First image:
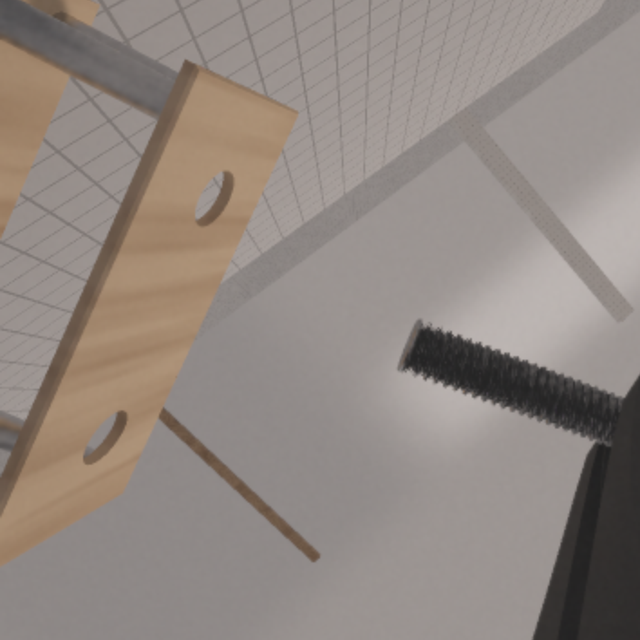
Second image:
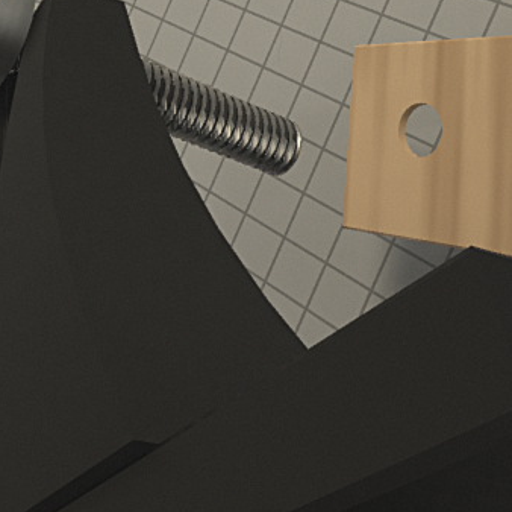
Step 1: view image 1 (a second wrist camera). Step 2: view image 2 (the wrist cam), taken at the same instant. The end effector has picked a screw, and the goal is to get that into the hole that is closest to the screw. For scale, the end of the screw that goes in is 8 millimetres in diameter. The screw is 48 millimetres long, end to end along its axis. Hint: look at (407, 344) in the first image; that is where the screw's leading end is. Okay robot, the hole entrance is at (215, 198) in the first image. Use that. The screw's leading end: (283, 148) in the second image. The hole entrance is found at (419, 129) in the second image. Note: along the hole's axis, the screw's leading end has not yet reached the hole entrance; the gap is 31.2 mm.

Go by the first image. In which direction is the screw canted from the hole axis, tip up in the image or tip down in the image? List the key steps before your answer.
Tip at (407, 344)
30 mm back along its center line: (604, 417)
If it were straight, that would be at (604, 439)
The difference has a component of 19.3 px up in the image
At about 6.86 px/mm, that's 19.3 / 6.86 = 2.8 mm
Its back end leans asin(2.8 / 30) = 5° that way, so its tip points down in the image
So: down
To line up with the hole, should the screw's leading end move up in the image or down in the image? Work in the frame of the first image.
up
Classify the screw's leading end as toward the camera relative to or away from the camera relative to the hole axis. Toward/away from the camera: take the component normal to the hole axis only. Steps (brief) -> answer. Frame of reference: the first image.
The first image: tip at (407, 344), hole at (215, 198)
The second image: tip at (283, 148), hole at (419, 129)
Let g be the gap along the axis, d the offset away from the first image's camera, and s the offset downward in the first image
s ≈ 6.1 mm
In the first image it looks 26.9 mm out along the axis: 0.93 g + 0.37 d - 0.01 s = 26.9
In the second image it looks 5.9 mm across the axis (down is positive): -1.0 d + 0.08 s = 5.9
Solving: g = 31.1 mm, d = -5.4 mm
So: toward
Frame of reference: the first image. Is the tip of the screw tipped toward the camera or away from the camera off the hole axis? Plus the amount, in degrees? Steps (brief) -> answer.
If it were straight, the screw would be seen about 84° from end-on
It's seen about 93° from end-on
Its back end leans 93 - 84 = 9° away from the camera, so its tip points toward the camera
So: 9° toward
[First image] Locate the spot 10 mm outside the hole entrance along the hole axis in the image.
(287, 235)
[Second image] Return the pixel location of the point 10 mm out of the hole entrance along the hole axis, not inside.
(373, 120)
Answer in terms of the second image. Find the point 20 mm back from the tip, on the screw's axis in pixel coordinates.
(160, 98)
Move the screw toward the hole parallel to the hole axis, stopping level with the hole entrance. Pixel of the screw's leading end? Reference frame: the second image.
(444, 175)
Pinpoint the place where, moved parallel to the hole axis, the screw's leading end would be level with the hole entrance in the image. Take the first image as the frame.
(174, 231)
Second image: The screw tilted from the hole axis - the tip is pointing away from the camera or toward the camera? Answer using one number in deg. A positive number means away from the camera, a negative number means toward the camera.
-4
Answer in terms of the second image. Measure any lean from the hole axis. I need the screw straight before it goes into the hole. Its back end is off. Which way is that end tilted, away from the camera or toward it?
Away from the camera.
